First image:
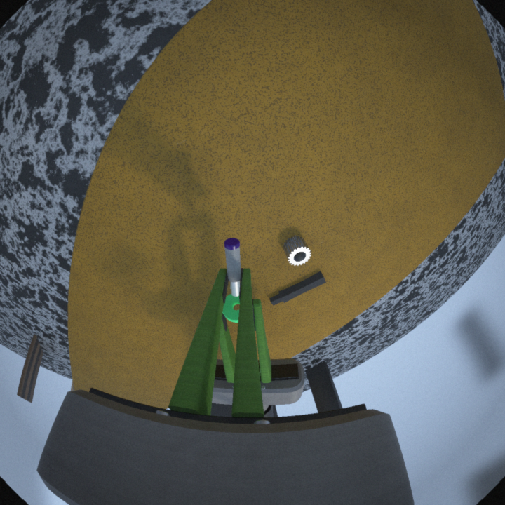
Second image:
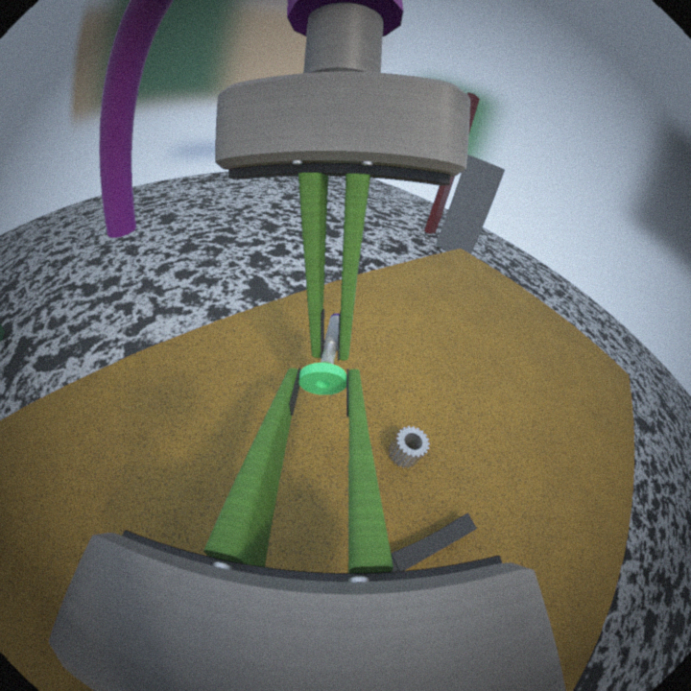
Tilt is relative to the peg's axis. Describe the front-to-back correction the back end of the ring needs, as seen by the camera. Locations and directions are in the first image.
Leaning toward the camera

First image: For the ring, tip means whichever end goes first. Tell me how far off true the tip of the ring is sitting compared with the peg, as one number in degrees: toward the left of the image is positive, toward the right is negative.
7°

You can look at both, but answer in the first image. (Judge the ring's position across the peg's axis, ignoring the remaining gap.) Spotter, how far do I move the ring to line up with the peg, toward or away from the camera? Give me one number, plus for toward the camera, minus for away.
-4.0 mm
